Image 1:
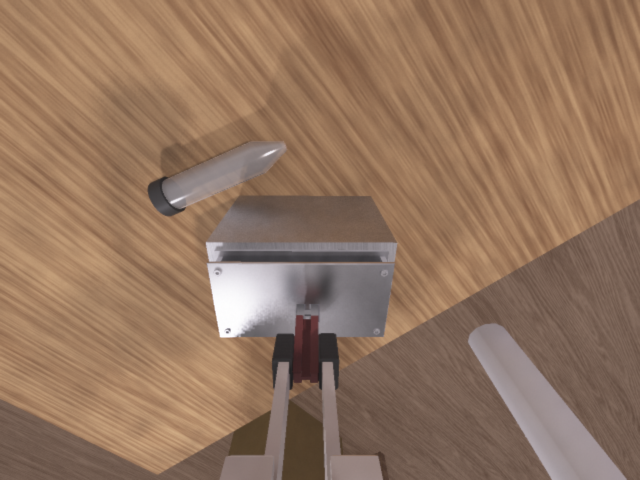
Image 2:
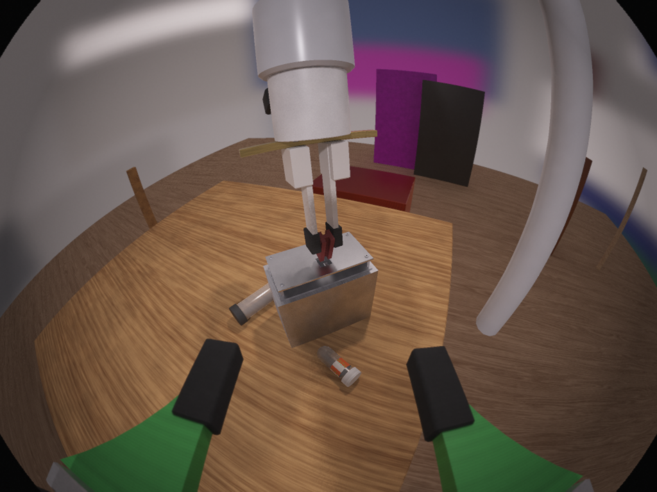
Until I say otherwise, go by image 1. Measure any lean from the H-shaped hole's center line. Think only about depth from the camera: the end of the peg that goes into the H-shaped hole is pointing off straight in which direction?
Toward the camera

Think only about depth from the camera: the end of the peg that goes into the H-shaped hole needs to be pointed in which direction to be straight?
Away from the camera
